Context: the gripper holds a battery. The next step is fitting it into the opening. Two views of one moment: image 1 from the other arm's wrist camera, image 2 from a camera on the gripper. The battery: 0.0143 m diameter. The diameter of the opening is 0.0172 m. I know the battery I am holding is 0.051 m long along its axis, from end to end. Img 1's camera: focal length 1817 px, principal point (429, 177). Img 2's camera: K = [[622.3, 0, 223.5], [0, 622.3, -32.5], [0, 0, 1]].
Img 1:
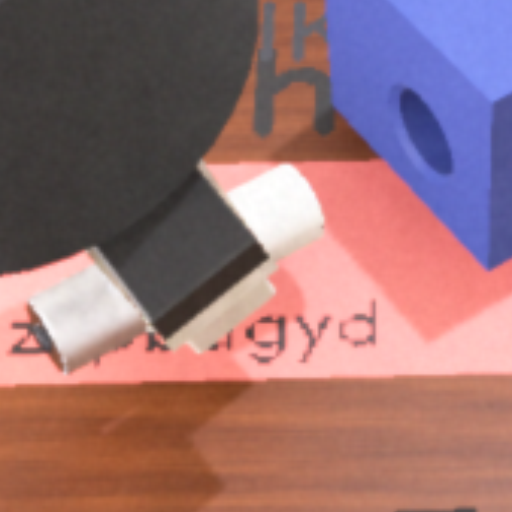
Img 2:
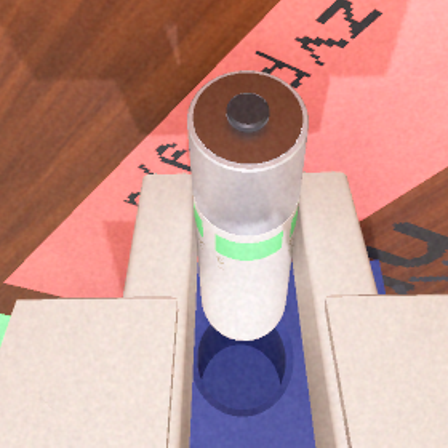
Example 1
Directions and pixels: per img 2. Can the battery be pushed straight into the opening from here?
Not yet. Move the battery 1.2 mm toward the camera. Then push it straight in.
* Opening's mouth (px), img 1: (420, 135)
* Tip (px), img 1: (303, 200)
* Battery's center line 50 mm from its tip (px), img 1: (44, 337)
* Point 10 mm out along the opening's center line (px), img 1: (373, 160)
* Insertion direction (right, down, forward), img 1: [0.82, -0.44, 0.38]
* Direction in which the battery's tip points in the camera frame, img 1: [0.82, -0.44, 0.38]
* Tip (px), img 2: (243, 294)
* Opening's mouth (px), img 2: (241, 354)
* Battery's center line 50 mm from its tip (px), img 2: (247, 115)
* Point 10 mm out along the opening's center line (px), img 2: (241, 335)
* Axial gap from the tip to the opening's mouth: 24.5 mm
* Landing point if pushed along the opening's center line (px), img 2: (242, 347)
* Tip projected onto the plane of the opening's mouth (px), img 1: (419, 139)
